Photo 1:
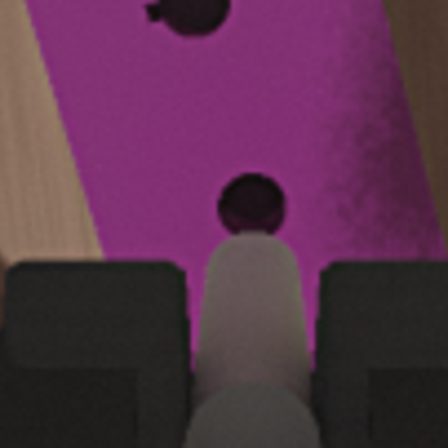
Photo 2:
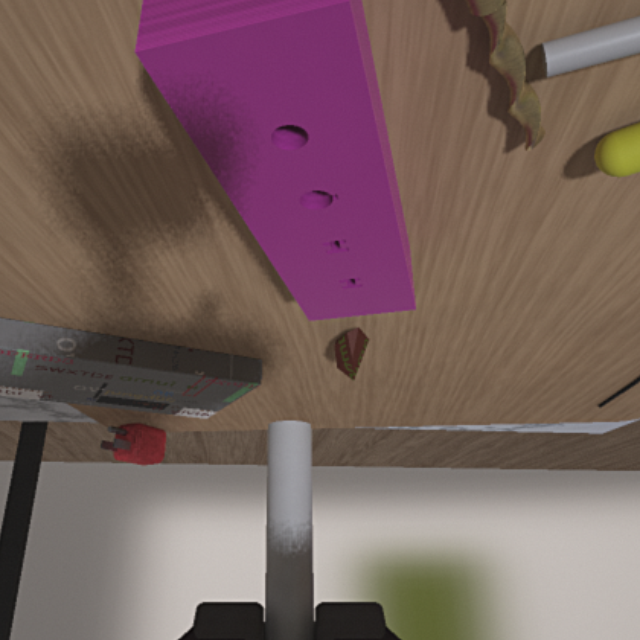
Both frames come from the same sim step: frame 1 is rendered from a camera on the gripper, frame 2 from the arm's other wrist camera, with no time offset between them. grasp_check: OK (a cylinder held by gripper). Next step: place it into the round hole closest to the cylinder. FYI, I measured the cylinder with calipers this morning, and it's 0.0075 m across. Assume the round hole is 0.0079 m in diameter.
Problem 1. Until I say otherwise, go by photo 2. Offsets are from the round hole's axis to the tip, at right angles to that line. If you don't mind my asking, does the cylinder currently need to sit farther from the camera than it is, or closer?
closer
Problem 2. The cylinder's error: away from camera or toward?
Away from the camera.
